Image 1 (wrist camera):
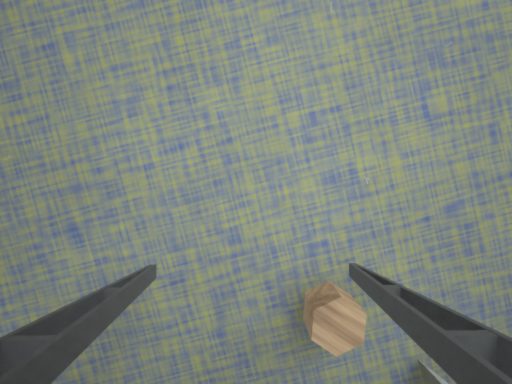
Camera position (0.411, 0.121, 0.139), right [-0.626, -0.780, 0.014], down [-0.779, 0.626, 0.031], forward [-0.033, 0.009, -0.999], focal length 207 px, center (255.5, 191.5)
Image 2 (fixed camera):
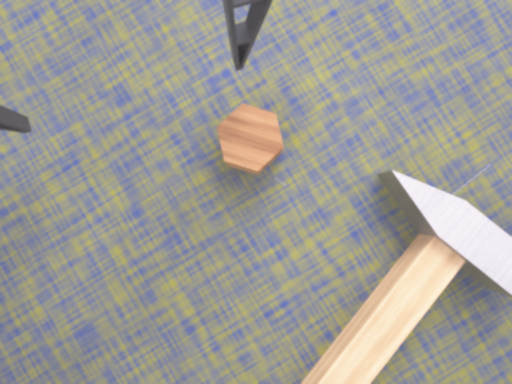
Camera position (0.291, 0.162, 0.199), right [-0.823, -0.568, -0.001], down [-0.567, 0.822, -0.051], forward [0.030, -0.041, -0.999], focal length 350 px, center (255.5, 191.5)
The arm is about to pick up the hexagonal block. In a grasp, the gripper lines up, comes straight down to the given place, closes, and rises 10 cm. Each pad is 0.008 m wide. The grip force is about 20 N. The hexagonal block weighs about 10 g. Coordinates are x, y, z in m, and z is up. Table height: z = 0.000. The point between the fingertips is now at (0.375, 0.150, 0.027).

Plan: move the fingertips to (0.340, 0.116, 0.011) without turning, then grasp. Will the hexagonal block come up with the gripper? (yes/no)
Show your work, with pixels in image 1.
Open fingertips: (244, 269) and (412, 268)
Their height above the table: 0.011 m
Way in: clear.
Between the pads: nothing. They close 0.009 m to the side of it.
Answer: no
